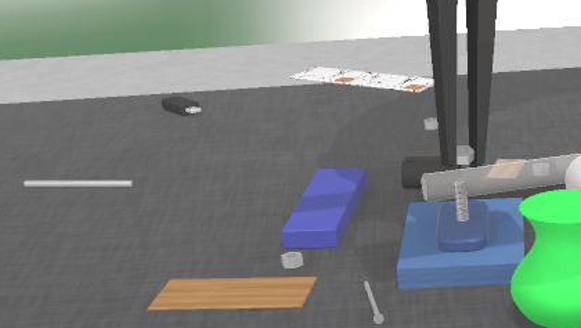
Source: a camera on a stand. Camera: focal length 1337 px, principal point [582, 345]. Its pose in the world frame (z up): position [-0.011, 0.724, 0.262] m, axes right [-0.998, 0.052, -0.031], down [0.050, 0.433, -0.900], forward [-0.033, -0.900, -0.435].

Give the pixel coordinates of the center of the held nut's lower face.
[463, 159]
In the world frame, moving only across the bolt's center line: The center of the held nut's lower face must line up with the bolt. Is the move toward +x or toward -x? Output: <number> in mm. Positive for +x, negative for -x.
2.2
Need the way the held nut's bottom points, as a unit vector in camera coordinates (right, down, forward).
[-0.03, 0.76, 0.64]
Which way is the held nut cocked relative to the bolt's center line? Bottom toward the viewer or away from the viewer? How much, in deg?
14.6° away
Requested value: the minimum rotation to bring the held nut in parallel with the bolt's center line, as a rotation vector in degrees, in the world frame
[14, 3, 0]
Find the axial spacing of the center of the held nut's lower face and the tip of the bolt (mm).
10.8
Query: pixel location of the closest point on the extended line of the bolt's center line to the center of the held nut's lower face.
[458, 159]
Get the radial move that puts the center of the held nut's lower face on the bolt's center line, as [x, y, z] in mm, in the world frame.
[2.2, -0.7, 0.0]
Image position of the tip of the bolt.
[460, 180]
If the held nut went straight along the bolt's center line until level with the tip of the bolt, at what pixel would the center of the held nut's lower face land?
[464, 180]
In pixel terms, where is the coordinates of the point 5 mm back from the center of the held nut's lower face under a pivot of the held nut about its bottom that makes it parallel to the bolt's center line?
[462, 149]
